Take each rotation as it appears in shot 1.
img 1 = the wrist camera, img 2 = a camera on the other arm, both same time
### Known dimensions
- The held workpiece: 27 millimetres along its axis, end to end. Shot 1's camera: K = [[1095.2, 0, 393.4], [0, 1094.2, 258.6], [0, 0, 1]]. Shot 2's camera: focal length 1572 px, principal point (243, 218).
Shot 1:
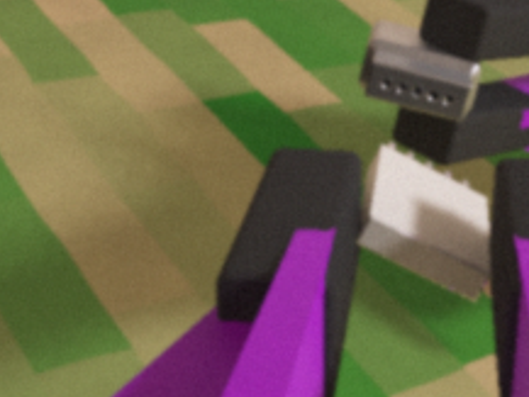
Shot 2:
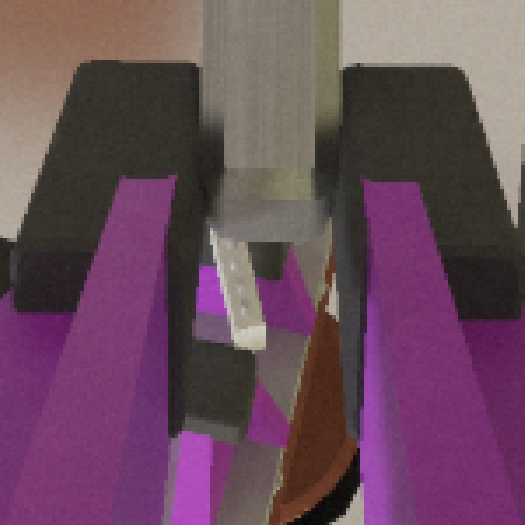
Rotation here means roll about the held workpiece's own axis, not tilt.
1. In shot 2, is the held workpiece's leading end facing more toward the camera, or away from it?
toward
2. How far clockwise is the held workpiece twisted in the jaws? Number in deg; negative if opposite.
26
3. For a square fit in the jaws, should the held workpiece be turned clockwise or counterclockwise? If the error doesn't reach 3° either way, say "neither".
counterclockwise
